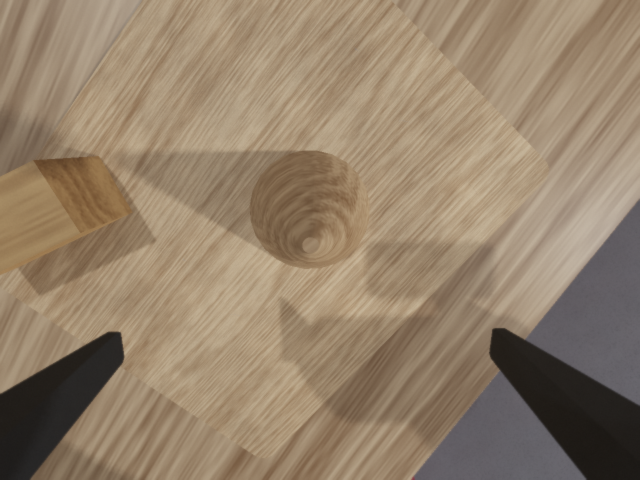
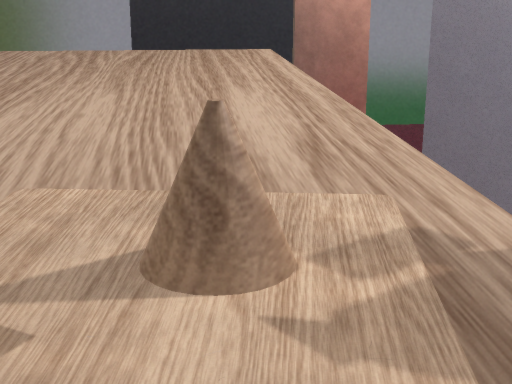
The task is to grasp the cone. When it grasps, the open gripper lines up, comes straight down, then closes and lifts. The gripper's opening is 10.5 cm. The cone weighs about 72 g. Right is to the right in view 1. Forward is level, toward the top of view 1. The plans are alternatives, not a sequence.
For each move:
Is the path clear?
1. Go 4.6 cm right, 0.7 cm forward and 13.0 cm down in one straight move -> No.
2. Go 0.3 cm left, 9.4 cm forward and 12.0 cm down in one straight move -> Yes.
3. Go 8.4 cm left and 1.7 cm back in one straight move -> Yes.
